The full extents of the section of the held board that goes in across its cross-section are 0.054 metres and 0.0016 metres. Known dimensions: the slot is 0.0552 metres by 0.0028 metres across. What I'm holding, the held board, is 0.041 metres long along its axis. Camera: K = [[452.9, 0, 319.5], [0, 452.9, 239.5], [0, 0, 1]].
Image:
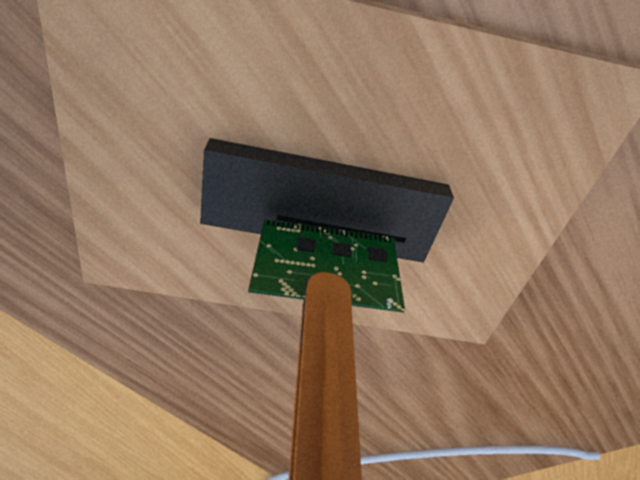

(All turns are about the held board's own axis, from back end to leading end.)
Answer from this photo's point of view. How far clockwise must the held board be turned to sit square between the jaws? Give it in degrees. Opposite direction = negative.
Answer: 3
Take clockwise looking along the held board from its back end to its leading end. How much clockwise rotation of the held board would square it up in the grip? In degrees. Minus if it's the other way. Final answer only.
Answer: 3
